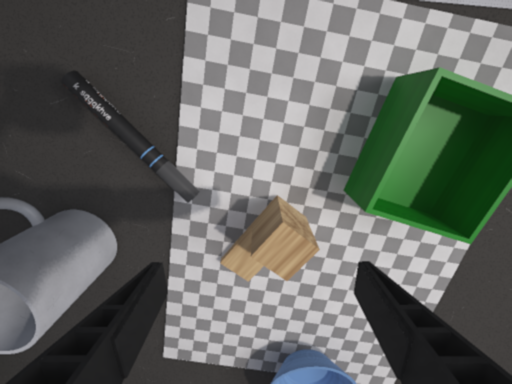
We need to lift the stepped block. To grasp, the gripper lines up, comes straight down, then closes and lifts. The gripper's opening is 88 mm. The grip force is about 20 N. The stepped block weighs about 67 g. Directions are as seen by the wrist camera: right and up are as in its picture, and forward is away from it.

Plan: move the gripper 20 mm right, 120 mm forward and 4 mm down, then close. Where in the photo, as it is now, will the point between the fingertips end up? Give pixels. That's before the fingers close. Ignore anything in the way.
(278, 238)

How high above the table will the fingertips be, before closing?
21 mm

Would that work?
Yes
